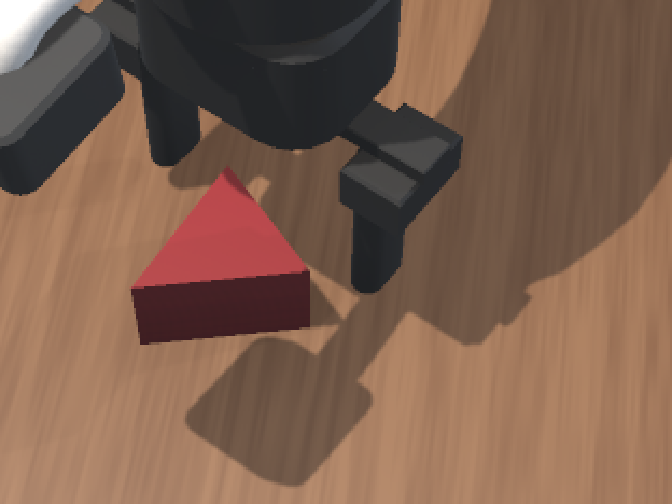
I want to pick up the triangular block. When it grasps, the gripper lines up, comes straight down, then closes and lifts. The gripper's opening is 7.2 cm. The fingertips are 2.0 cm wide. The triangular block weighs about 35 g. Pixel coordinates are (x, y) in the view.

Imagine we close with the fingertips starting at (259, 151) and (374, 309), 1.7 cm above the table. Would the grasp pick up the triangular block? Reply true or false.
false
